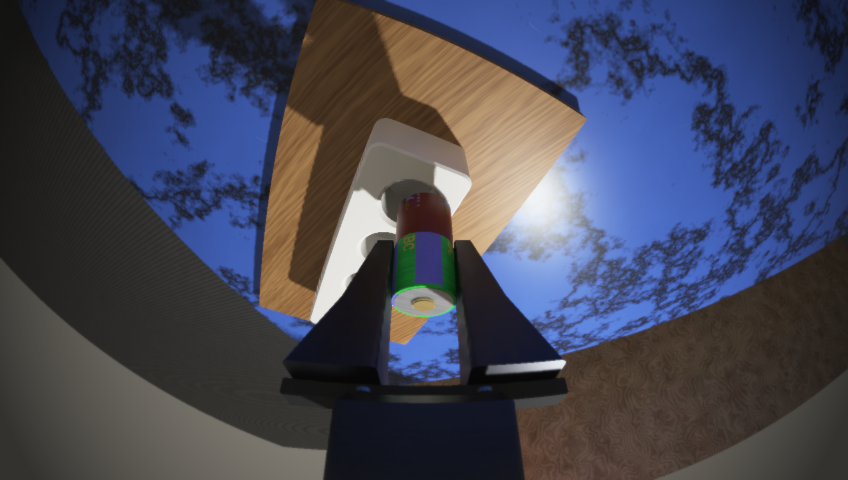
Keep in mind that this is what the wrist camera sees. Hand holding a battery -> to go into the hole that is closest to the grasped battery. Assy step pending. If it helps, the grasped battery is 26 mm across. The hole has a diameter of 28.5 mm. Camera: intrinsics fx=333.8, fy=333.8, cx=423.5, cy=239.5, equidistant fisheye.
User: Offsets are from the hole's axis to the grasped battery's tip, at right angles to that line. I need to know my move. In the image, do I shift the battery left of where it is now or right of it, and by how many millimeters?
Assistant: Left of it, 7.1 mm
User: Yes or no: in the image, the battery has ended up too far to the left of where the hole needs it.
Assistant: No
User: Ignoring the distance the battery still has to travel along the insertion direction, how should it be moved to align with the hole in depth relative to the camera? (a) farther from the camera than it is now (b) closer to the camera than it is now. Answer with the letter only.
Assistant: b
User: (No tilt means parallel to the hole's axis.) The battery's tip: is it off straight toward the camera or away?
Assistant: Toward, by 6°.
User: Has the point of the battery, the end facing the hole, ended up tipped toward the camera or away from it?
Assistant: Toward the camera
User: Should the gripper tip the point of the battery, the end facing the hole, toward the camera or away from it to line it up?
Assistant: Away from it
